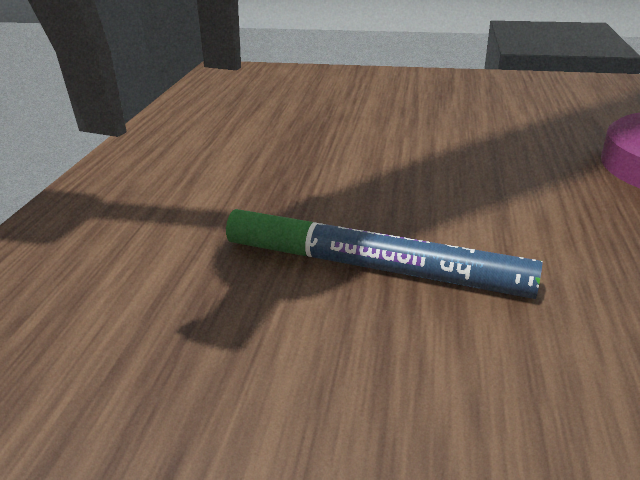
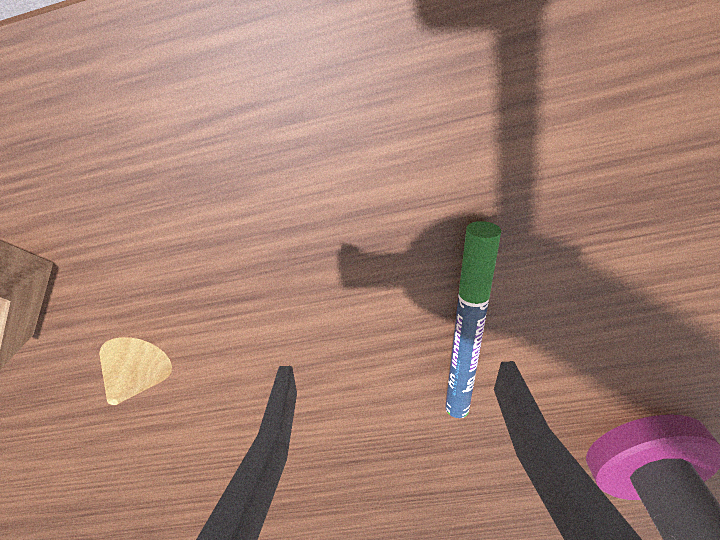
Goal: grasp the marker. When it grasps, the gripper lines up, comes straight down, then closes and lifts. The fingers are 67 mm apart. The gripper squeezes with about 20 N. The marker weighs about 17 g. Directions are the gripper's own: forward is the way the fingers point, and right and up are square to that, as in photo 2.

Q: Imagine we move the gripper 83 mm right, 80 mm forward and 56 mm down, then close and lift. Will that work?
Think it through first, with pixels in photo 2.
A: Open fingertips: (467, 330) and (583, 328)
Their height above the table: 9 mm
Way in: a finger hits the marker at (471, 330).
Answer: No.

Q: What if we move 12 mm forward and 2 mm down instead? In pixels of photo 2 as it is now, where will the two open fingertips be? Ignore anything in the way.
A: (299, 358) and (486, 354)

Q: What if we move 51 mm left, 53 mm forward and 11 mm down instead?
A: (201, 306) and (347, 303)

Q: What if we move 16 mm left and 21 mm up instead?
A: (234, 334) and (456, 330)

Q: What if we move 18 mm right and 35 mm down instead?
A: (351, 440) and (526, 436)

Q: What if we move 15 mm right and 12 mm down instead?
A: (341, 401) and (534, 397)

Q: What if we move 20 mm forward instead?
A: (301, 337) and (481, 333)

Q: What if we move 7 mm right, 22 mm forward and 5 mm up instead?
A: (319, 323) and (500, 319)

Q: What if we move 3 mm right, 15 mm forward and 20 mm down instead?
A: (313, 384) and (484, 380)
